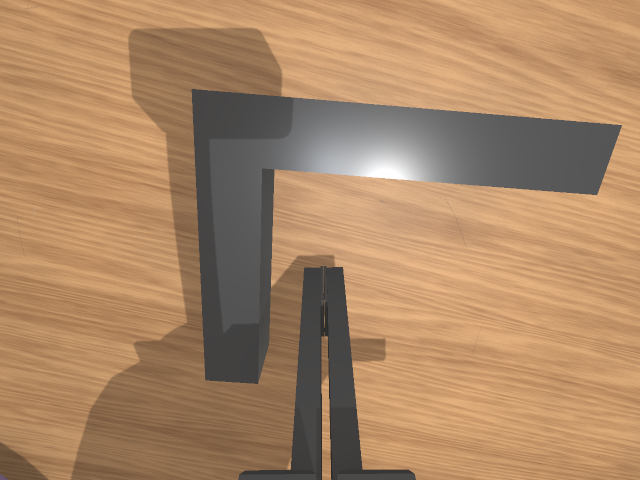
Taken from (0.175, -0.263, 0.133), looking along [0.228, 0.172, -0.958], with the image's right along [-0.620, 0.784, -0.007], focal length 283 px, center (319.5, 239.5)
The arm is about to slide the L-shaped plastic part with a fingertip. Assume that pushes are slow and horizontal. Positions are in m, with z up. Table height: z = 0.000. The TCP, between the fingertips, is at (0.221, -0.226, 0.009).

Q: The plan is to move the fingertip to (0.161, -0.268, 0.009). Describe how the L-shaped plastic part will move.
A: It slides along with almost no turn.

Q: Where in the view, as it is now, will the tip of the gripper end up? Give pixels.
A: (332, 120)

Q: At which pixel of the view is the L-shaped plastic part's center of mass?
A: (328, 200)

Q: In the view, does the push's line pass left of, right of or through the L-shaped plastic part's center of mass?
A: Through it
